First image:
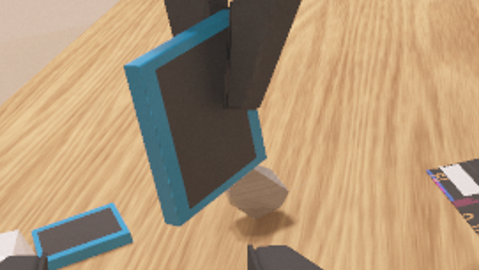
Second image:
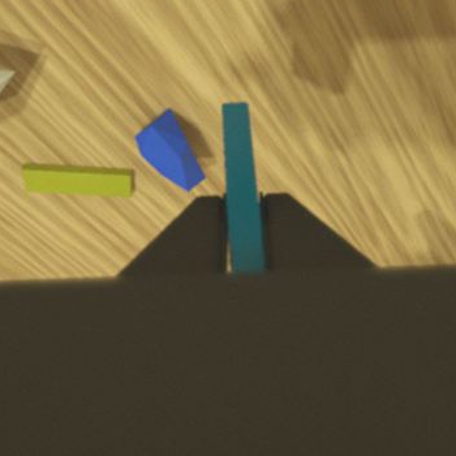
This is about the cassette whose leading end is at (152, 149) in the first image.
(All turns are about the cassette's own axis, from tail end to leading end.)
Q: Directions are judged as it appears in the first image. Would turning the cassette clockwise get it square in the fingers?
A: no
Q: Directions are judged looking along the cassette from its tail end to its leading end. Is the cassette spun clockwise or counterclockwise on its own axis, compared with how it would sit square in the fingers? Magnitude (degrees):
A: counterclockwise, 2 deg
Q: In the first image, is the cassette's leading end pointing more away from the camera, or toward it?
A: toward
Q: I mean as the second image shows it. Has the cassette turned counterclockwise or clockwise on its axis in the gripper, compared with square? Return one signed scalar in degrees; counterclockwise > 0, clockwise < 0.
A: 2
